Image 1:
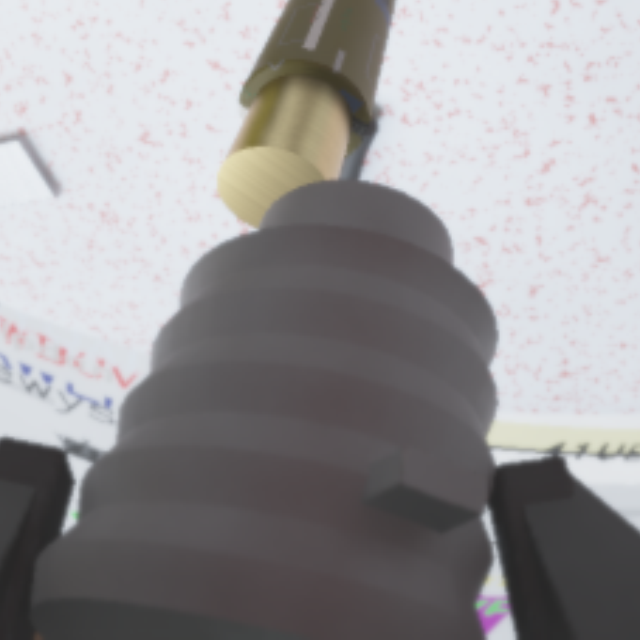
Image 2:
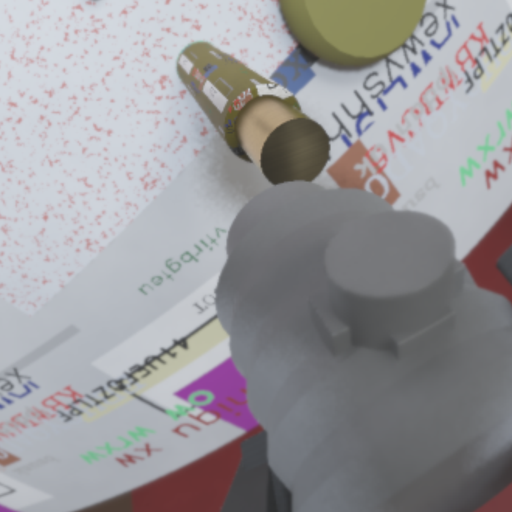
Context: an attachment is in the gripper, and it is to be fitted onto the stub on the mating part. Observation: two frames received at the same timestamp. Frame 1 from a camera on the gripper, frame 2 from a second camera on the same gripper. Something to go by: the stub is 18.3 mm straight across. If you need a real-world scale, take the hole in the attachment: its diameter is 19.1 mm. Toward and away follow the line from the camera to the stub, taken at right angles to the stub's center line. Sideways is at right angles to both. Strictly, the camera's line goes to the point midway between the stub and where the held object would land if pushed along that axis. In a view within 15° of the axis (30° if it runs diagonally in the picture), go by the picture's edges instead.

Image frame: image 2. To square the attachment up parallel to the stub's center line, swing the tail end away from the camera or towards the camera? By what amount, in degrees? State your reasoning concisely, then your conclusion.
If it were straight, the attachment would be seen about 38° from end-on
It's seen about 38° from end-on
Its tail end leans 38 - 38 = 0°
Answer: 0°

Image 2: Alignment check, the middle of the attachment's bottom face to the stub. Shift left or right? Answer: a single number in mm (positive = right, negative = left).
13.8

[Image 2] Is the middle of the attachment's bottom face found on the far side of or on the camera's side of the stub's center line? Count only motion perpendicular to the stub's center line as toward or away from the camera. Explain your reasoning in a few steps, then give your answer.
Image 2: leading end at (285,235), stub at (296,154)
Image 1: leading end at (354,249), stub at (273,192)
Let g be the gap along the axis, d the offset away from image 2's camera, and s the offset to the right in image 2
s ≈ -13.8 mm
In image 2 it looks 10.9 mm out along the axis: 0.52 g + 0.85 d + 0.1 s = 10.9
In image 1 it looks 4.4 mm out along the axis: 0.65 g - 0.76 d + 0.06 s = 4.4
Solving: g = 14.5 mm, d = 5.6 mm
Answer: far side
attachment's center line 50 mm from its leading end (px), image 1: (280,549)
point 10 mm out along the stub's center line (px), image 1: (258,230)
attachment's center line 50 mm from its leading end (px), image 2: (405,405)
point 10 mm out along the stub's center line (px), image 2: (313,170)
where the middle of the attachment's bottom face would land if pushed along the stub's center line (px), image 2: (265,206)
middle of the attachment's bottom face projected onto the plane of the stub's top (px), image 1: (367,189)
